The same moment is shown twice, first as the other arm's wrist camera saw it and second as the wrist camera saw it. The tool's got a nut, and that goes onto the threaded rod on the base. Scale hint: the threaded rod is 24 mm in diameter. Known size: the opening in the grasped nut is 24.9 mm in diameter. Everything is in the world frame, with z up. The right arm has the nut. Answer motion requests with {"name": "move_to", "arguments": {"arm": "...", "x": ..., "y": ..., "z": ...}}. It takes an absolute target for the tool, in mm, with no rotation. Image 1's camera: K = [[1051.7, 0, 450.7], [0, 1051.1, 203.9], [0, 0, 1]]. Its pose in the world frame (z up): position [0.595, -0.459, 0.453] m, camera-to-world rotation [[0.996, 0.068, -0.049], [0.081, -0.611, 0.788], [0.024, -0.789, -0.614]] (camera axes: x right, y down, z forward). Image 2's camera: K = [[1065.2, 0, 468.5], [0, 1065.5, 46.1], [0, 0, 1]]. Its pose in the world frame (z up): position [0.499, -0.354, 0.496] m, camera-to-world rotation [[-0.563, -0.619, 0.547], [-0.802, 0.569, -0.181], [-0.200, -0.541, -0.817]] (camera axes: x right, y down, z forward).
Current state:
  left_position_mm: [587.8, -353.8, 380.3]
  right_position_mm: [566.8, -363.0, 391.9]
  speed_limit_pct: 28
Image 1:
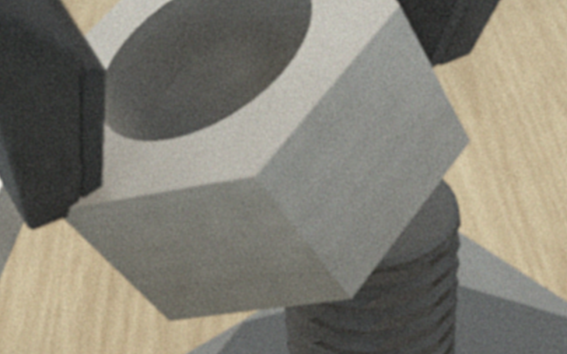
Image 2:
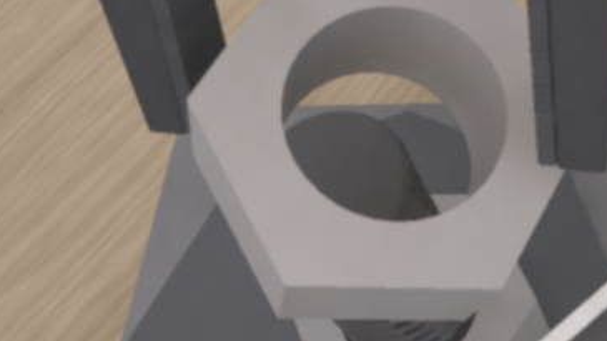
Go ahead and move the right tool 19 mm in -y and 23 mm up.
{"name": "move_to", "arguments": {"arm": "right", "x": 566.8, "y": -382.0, "z": 414.9}}
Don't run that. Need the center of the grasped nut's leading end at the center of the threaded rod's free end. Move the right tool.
{"name": "move_to", "arguments": {"arm": "right", "x": 574.4, "y": -356.8, "z": 383.2}}
